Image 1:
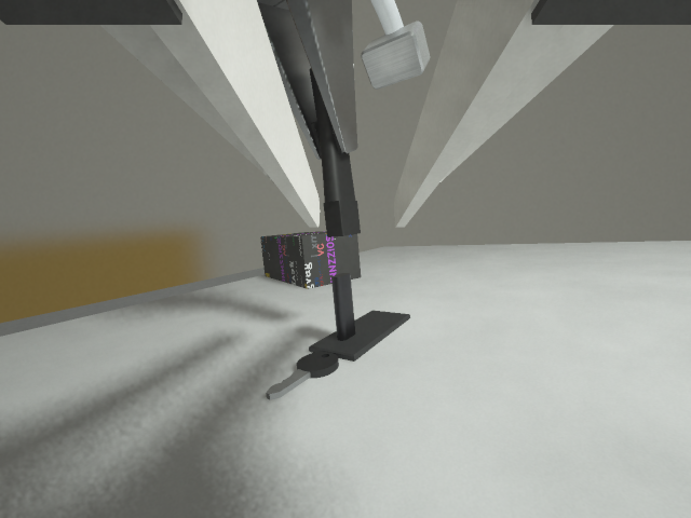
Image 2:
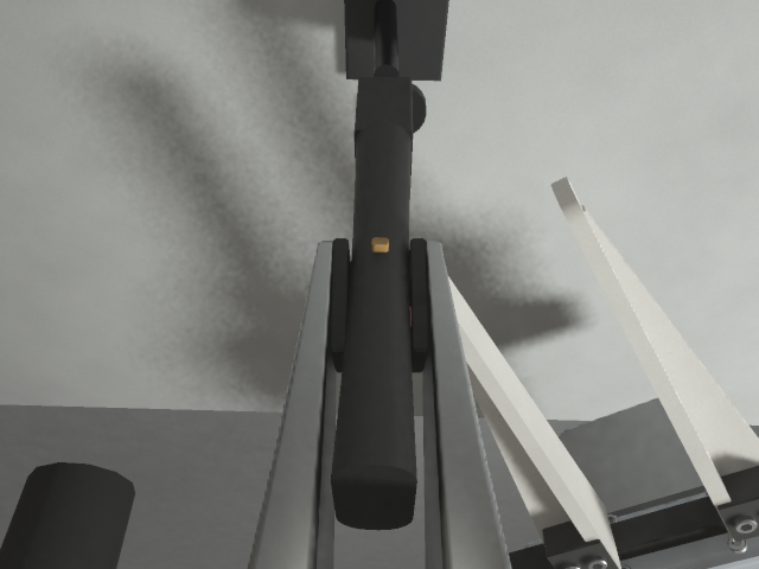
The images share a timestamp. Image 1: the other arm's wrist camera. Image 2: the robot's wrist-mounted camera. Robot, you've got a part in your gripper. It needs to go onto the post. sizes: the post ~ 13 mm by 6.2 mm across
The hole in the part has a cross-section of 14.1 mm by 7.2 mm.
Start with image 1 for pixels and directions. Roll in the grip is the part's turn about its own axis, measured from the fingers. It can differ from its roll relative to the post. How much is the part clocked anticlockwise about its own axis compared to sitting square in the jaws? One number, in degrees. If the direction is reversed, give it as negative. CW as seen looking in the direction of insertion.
0
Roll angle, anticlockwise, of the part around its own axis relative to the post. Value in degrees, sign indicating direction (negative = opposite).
1
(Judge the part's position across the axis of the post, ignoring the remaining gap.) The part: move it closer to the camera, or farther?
Closer
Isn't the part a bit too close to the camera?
No
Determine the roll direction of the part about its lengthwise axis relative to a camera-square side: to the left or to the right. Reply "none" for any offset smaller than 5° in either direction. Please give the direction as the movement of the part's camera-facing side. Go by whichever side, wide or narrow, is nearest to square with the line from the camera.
Left
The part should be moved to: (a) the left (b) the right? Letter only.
a
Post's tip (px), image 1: x=341, y=275
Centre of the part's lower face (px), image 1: x=344, y=235
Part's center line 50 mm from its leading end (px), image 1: x=334, y=140
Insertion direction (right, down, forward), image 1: [0.08, 0.99, 0.12]
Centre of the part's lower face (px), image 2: x=384, y=113
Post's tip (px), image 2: x=385, y=89
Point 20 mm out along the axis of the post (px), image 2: x=386, y=139
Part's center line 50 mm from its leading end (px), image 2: x=379, y=295
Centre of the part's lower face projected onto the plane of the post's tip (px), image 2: x=384, y=62
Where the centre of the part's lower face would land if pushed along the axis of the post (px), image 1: x=347, y=272
